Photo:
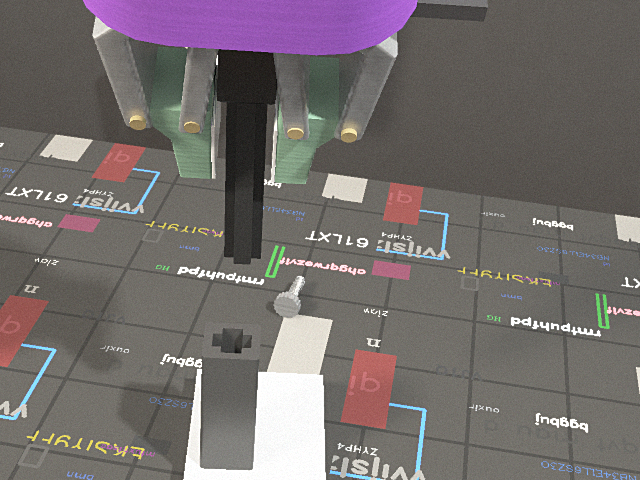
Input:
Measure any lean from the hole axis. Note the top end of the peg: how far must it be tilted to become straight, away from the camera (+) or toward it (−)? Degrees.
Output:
5°
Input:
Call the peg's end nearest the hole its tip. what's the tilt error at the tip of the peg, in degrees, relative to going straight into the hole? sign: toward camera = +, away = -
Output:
-5°
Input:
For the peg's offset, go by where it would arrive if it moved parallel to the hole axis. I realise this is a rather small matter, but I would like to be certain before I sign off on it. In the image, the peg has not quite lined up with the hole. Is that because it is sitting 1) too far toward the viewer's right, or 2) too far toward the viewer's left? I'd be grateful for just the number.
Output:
1
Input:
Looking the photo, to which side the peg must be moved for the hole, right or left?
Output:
Left
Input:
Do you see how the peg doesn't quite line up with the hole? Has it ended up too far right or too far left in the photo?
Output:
It's ended up too far right.
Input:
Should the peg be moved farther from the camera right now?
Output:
Yes
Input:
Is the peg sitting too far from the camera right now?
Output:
No
